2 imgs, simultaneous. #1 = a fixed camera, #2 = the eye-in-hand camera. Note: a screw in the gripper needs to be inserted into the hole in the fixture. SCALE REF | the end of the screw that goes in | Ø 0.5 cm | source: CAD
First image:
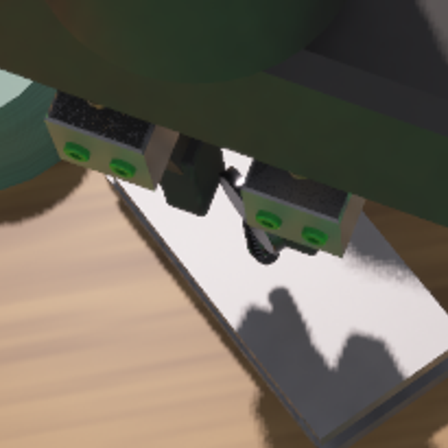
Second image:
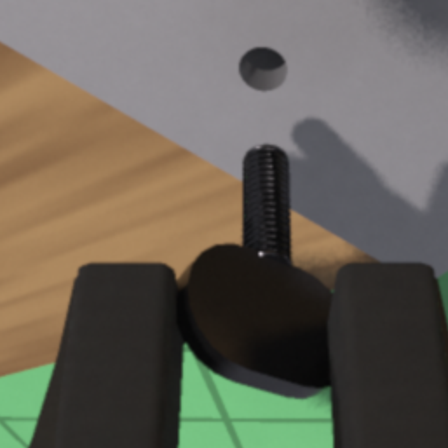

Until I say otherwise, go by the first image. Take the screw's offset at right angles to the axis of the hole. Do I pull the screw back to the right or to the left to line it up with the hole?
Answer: right
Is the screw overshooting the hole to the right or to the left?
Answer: left
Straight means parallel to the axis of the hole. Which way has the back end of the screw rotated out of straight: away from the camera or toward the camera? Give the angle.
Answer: Toward the camera, 6.9°
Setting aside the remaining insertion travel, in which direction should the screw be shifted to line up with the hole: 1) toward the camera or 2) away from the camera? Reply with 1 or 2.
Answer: 2
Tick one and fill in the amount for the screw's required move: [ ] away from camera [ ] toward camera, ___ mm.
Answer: Away from camera, 3.6 mm
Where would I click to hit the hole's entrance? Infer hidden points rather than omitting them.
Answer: (266, 253)
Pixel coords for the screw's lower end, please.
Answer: (259, 247)
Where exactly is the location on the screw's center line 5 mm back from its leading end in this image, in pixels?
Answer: (258, 238)
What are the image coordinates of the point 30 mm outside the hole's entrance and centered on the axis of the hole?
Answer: (245, 182)
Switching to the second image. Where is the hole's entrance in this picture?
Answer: (263, 69)
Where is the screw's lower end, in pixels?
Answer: (266, 160)
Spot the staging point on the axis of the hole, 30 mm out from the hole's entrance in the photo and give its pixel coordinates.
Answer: (229, 287)
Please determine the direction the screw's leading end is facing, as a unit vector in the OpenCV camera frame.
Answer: [0.00, -0.90, 0.44]
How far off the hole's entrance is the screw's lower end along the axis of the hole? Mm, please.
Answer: 10.0 mm
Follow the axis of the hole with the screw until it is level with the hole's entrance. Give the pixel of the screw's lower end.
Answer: (274, 98)
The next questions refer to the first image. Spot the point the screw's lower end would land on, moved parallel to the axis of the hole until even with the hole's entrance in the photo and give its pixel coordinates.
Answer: (266, 270)
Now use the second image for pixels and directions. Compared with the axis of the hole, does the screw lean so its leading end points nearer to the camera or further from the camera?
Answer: nearer
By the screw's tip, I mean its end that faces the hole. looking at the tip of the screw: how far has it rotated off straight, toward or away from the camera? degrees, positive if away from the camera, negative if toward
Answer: -3.8°
